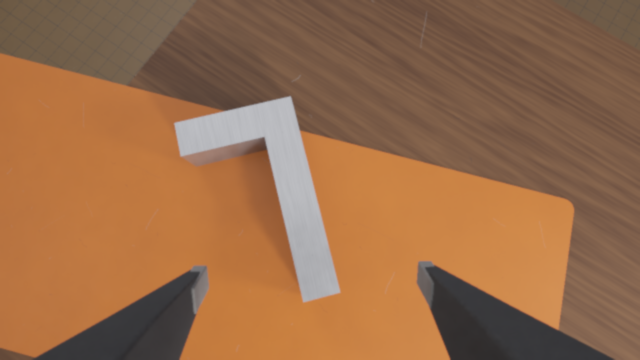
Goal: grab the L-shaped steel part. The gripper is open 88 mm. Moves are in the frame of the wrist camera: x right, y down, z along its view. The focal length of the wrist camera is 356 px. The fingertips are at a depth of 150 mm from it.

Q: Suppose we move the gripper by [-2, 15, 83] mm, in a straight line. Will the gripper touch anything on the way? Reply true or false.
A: false

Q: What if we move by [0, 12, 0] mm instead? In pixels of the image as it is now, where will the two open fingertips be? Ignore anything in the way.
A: [208, 304] and [416, 299]

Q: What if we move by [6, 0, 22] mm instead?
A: [236, 264] and [417, 260]

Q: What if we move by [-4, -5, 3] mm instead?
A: [201, 264] and [406, 260]
